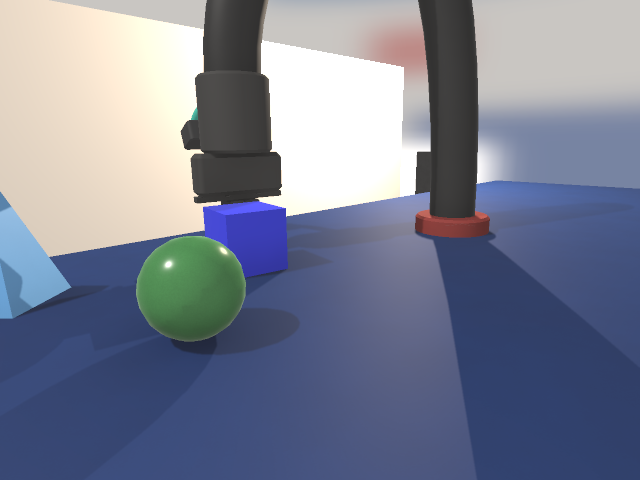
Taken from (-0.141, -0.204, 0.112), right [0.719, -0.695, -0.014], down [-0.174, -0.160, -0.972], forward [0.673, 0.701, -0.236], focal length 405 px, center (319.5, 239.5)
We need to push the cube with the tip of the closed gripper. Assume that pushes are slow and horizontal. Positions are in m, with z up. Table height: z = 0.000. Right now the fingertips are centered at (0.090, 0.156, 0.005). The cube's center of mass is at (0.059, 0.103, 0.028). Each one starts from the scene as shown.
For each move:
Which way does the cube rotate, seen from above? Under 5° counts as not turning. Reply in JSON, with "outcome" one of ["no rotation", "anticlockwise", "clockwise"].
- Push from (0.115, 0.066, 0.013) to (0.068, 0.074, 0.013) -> {"outcome": "clockwise"}
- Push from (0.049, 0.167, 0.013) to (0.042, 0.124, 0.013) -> {"outcome": "anticlockwise"}
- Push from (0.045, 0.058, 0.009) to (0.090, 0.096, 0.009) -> {"outcome": "anticlockwise"}
